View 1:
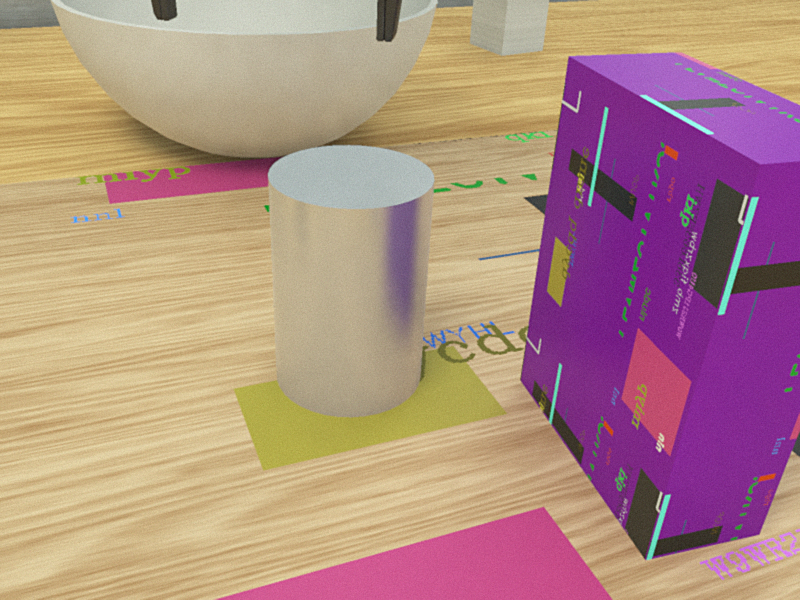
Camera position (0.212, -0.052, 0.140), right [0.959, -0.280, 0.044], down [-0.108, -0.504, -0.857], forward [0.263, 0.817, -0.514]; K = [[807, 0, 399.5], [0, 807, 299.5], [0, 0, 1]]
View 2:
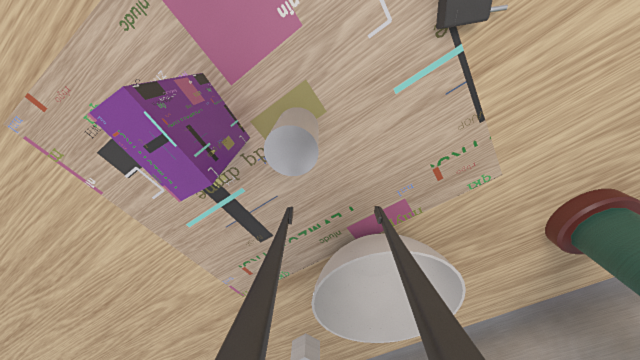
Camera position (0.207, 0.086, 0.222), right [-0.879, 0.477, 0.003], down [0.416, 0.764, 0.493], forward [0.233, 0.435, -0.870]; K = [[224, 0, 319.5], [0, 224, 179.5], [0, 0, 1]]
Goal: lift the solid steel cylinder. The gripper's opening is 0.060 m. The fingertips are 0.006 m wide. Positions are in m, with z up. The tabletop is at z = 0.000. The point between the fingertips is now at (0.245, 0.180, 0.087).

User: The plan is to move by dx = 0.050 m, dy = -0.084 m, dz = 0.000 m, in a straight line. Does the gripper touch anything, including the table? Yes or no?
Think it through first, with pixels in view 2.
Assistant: Path of the gripper's tip: (333, 209) to (203, 145)
Height above the table: 0.087 m to 0.087 m
After 0.055 m, a finger hits the box at (212, 184).
Answer: Yes
